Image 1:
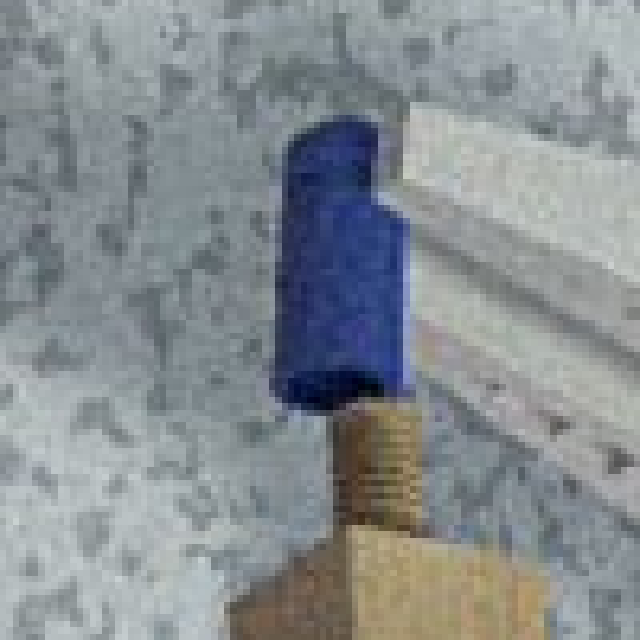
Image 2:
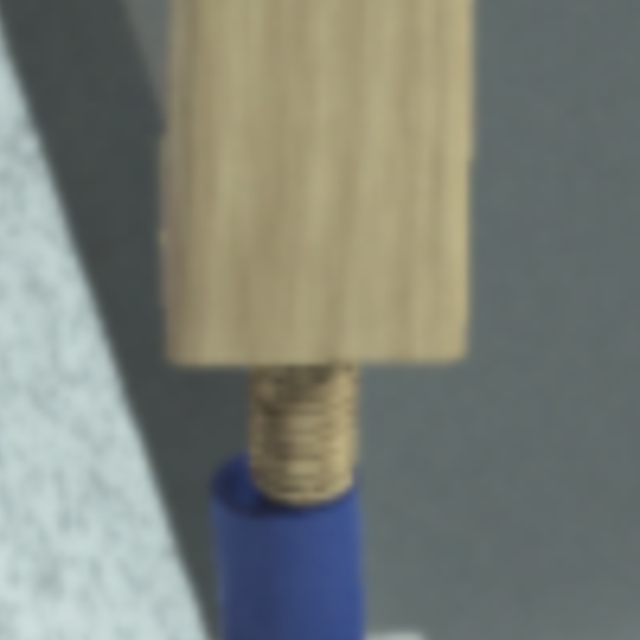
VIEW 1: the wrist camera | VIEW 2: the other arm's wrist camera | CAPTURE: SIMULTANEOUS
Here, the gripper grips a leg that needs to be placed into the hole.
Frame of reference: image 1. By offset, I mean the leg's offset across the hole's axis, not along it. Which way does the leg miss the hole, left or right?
right
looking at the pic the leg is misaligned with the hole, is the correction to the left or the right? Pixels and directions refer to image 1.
to the left
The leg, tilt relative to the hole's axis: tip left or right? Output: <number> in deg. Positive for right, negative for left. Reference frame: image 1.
-5
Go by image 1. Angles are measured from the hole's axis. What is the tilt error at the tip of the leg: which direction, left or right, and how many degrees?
Left, 5°
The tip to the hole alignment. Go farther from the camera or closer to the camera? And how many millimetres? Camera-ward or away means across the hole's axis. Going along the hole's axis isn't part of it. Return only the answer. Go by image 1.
0.6 mm closer
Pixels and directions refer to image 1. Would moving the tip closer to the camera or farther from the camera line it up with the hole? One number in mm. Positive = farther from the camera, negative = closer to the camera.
-0.6
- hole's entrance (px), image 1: (335, 389)
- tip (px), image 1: (372, 418)
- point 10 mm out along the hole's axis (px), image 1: (330, 497)
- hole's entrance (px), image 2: (283, 481)
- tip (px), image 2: (301, 474)
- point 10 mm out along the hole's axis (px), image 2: (276, 364)
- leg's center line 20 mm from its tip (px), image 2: (307, 234)
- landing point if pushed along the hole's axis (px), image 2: (302, 500)
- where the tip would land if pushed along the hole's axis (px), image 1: (373, 394)
